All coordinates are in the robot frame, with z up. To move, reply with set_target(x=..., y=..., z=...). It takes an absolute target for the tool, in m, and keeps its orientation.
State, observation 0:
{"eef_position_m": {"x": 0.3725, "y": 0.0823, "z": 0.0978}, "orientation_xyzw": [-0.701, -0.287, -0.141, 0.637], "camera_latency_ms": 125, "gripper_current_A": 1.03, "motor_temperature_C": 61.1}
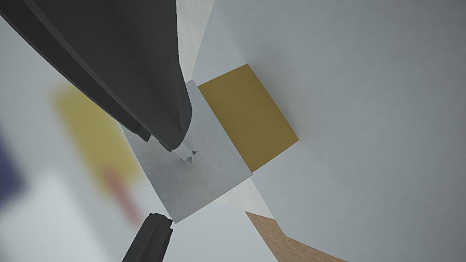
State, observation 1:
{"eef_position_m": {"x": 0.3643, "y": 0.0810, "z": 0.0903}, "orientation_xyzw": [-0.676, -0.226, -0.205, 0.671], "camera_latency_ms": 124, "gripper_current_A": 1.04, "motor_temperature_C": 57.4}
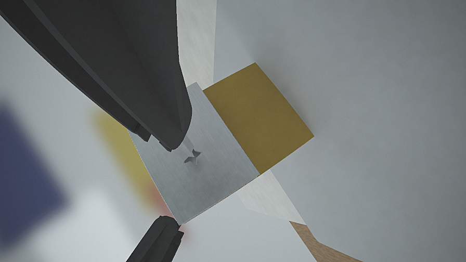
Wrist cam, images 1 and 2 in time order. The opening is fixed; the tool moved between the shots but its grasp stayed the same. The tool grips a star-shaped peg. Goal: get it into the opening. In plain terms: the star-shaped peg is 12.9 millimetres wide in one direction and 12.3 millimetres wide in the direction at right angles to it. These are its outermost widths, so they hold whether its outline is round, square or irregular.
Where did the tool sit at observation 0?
{"x": 0.3725, "y": 0.0823, "z": 0.0978}
